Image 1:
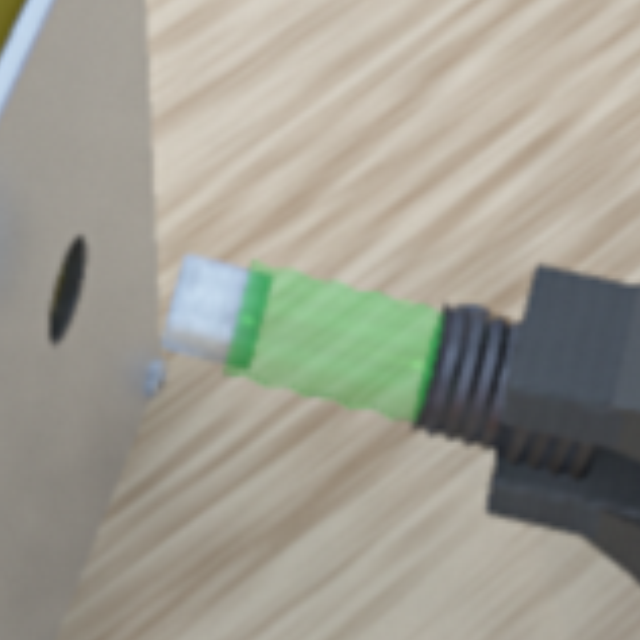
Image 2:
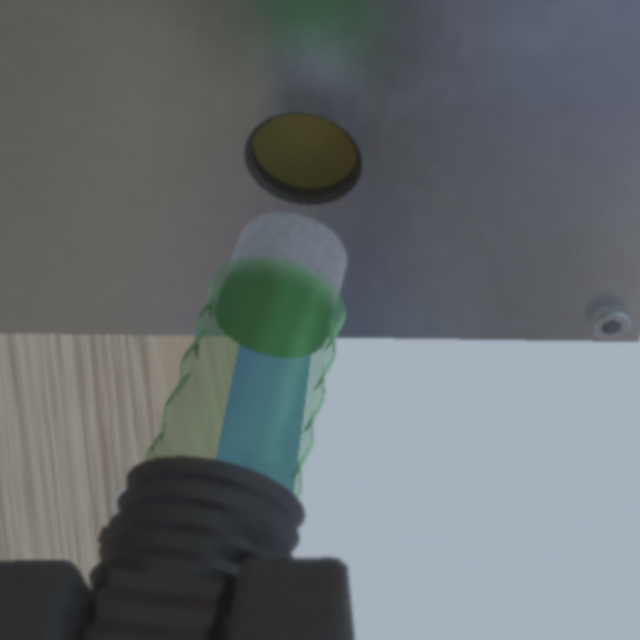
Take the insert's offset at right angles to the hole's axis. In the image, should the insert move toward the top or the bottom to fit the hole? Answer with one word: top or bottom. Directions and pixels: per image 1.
bottom

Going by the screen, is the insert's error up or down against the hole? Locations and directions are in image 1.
The error is up on the screen.

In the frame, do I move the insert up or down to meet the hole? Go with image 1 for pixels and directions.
down

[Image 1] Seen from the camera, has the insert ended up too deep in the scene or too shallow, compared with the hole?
Too deep

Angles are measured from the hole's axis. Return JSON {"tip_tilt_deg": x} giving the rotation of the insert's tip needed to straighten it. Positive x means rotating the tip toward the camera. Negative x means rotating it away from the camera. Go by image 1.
{"tip_tilt_deg": -9}
